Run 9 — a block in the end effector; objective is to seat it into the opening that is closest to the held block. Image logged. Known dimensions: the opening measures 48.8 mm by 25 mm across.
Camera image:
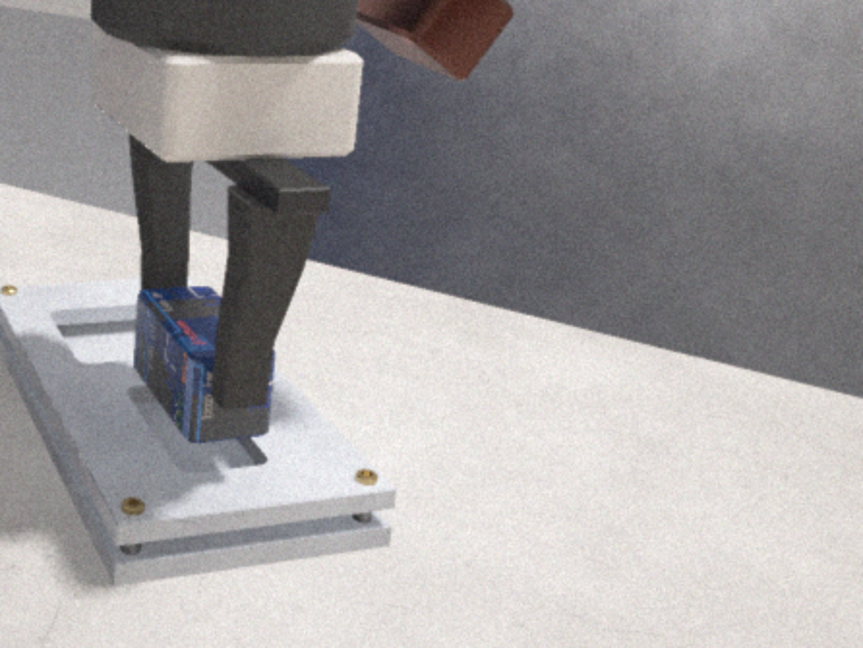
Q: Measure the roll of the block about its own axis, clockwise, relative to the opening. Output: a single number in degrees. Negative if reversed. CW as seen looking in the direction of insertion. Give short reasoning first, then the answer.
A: Across its leading end, its midline runs from [160, 403] to [233, 395]
Matched to the opening, that would run from [160, 403] to [233, 395]
So it's rolled about 0°
So: 0

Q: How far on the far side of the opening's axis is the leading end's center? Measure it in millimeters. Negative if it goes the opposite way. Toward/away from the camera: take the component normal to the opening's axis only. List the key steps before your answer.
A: Leading end at [197, 399], opening at [193, 423]
Gap along the axis ≈ 6.9 mm
Pushed straight in, it lands at [195, 422]
Its miss has a component of 1.1 px to the far side
Scale that way ≈ 1.75 px/mm
Offset = 1.1 / 1.75 = 0.6 mm
So: 0.6

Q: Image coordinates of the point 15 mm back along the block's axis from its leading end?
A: [201, 348]

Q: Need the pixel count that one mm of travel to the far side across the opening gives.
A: 1.8

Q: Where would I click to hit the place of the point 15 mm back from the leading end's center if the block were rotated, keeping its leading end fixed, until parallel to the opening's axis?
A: [201, 348]
